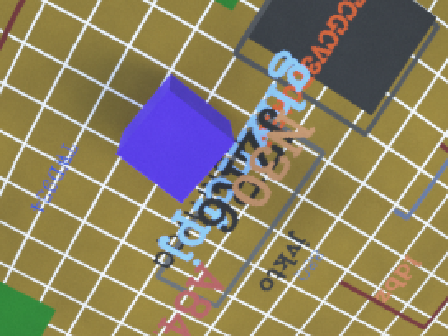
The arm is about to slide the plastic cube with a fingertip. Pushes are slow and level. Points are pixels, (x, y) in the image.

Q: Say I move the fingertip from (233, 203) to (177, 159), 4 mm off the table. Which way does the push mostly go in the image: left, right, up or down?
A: left

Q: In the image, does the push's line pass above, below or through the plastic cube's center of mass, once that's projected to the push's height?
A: Below it

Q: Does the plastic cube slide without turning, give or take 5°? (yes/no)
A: no
